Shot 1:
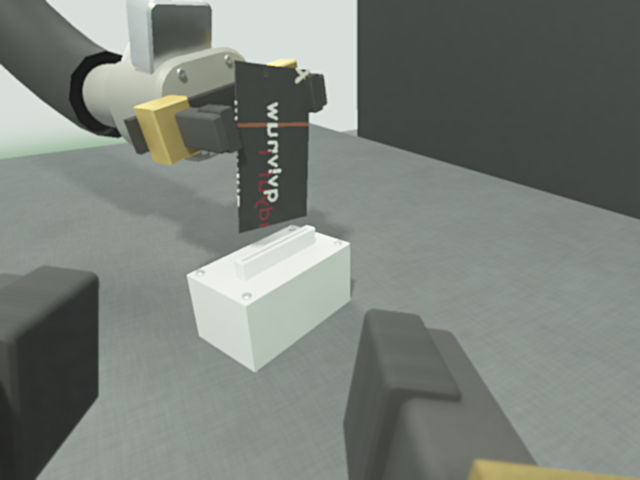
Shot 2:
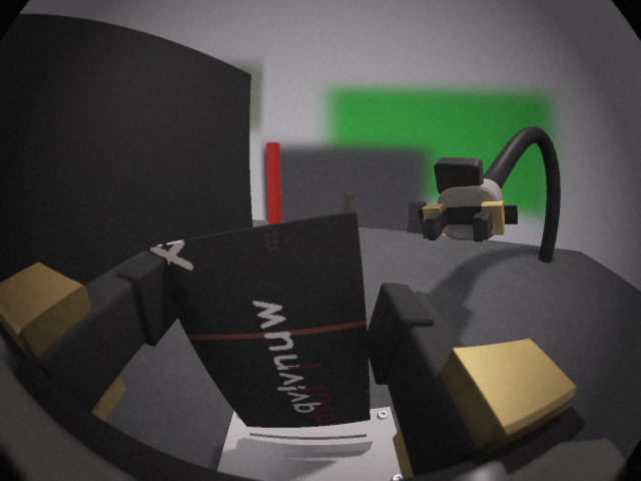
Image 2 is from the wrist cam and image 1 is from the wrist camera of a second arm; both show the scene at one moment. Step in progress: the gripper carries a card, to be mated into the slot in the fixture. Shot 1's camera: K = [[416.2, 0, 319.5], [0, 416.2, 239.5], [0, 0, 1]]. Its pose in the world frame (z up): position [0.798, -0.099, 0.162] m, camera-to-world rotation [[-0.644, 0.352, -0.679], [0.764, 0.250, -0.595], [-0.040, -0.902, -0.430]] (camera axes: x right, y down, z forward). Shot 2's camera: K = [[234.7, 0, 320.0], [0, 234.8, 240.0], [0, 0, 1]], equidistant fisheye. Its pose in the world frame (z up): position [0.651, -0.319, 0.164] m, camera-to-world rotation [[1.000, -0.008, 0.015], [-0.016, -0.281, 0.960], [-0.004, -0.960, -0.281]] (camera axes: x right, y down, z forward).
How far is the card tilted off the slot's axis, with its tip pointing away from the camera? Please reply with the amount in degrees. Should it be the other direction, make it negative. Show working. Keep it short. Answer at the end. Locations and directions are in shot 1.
If it were straight, the card would be seen about 67° from end-on
It's seen about 74° from end-on
Its top leans 74 - 67 = 7° further from the camera, so its tip points nearer to the camera
=> -7
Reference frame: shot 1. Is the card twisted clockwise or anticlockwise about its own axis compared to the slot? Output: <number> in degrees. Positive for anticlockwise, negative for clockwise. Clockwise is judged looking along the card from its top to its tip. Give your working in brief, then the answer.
Across its tip, its midline runs from [241, 232] to [304, 216]
Matched to the slot, that would run from [241, 232] to [304, 216]
So it's rolled about 0°
=> 0
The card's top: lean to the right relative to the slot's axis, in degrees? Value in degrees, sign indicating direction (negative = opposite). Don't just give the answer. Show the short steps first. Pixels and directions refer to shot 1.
Tip at [275, 224]
50 mm back along its center line: [275, 136]
If it were straight, that would be at [267, 138]
The difference has a component of 8.5 px to the right
At about 1.86 px/mm, that's 8.5 / 1.86 = 4.6 mm
Its top leans asin(4.6 / 50) = 5° that way, so its tip points to the left
=> 5
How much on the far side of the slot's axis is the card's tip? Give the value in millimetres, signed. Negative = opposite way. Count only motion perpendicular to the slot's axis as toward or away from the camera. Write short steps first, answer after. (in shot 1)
Shot 1: tip at [275, 224], slot at [277, 243]
Shot 2: tip at [306, 426], slot at [307, 438]
Let g be the gap along the axis, d the offset away from shot 1's camera, and s the offset to the right in shot 1
s ≈ -0.1 mm
In shot 1 it looks 11.4 mm out along the axis: 0.9 g + 0.43 d = 11.4
In shot 2 it looks 5.4 mm out along the axis: 0.43 g - 0.6 d + 0.67 s = 5.4
Solving: g = 12.7 mm, d = 0.0 mm
=> 0.0
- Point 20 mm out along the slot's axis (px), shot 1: [274, 212]
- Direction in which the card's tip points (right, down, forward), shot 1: [-0.04, 0.95, 0.31]
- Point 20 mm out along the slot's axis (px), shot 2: [305, 418]
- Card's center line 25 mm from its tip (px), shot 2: [292, 397]
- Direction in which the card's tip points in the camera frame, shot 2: [0.15, 0.94, 0.31]
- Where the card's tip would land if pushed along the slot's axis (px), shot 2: [307, 438]
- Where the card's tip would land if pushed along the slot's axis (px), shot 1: [277, 243]
